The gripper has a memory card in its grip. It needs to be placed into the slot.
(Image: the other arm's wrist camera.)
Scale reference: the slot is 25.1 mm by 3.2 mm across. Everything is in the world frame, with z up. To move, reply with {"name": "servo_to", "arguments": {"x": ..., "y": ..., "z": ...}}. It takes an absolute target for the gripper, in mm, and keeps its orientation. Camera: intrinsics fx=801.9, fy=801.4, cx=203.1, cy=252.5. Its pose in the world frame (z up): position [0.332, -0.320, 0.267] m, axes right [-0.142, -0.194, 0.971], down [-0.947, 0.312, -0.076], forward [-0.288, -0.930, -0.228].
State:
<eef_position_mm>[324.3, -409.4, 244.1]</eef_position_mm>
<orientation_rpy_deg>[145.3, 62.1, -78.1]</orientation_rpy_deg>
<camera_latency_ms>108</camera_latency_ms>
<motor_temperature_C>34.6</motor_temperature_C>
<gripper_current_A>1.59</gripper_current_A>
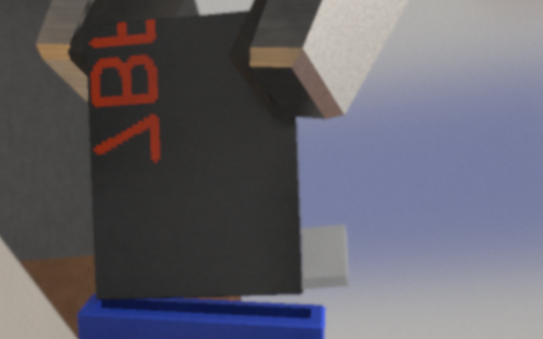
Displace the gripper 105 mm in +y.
{"name": "servo_to", "arguments": {"x": 324.3, "y": -304.4, "z": 244.1}}
